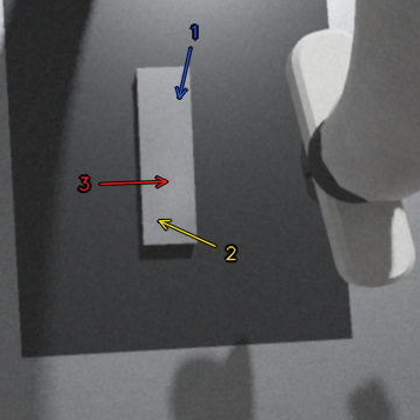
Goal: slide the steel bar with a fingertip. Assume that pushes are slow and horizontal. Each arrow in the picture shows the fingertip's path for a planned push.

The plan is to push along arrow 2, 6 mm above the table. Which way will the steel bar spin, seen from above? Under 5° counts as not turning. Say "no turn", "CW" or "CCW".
CW
